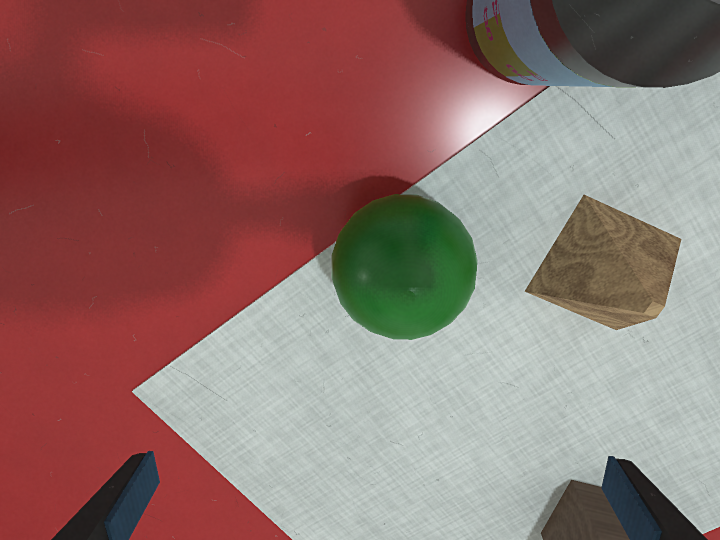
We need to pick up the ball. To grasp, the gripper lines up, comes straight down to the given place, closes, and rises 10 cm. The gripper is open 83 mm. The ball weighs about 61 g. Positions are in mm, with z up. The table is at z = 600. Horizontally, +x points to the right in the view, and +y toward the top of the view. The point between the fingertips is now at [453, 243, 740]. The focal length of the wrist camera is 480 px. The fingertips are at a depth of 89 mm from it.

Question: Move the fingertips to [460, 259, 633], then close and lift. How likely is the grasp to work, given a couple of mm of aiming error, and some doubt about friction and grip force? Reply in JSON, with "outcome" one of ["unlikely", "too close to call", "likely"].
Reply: {"outcome": "too close to call"}
